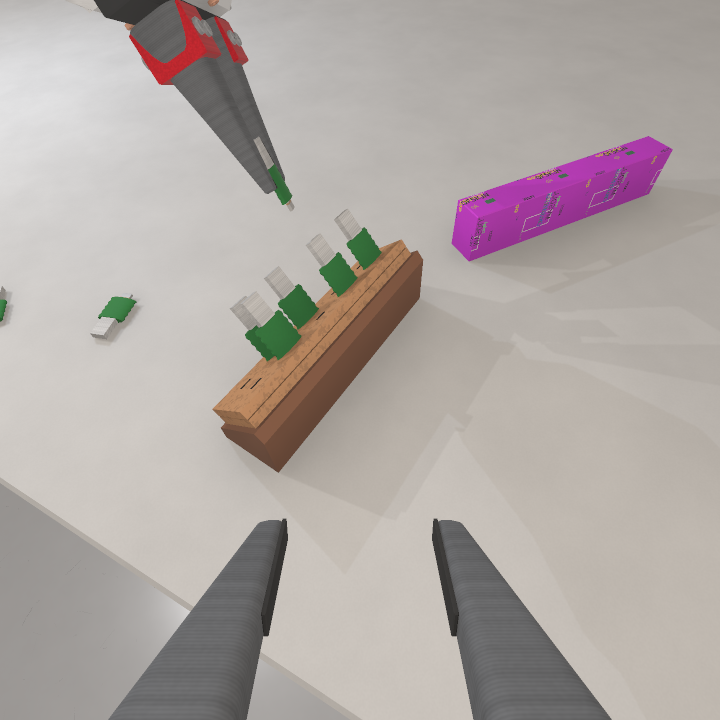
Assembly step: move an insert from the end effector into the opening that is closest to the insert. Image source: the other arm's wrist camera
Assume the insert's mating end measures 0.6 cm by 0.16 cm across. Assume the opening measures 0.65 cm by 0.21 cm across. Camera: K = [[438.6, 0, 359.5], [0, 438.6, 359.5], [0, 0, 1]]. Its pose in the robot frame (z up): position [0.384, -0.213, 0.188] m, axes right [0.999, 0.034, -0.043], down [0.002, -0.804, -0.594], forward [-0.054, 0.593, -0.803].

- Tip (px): (292, 209)
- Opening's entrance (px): (335, 291)
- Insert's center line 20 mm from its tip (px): (270, 169)
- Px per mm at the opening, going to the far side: 0.4
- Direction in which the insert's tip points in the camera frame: [0.43, 0.74, 0.51]
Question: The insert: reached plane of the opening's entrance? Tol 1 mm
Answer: No
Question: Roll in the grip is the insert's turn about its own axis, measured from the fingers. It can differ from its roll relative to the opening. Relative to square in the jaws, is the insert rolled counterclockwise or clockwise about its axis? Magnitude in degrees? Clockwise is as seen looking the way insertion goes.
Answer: Can't tell exactly from this view: probably between 10.0° clockwise and 28.0° counterclockwise. I'd look again from closer, or from another side.
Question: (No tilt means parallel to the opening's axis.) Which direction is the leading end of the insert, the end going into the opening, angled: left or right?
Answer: left
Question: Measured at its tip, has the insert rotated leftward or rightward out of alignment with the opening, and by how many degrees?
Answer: Leftward, 7.0°
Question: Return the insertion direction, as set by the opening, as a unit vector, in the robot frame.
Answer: [0.55, -0.34, -0.76]
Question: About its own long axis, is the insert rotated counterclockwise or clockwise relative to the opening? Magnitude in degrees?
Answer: Can't tell exactly from this view: somewhere between 25.0° counterclockwise and 63.0° counterclockwise. A closer look or another angle would help.
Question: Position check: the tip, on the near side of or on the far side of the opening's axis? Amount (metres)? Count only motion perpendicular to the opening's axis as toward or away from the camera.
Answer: Unclear from this view: somewhere between 0.002 m to the near side and 0.008 m to the far side. A closer look or another angle would help.
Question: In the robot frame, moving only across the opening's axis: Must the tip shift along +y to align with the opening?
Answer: No
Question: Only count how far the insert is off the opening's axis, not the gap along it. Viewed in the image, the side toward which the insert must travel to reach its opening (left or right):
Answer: Left
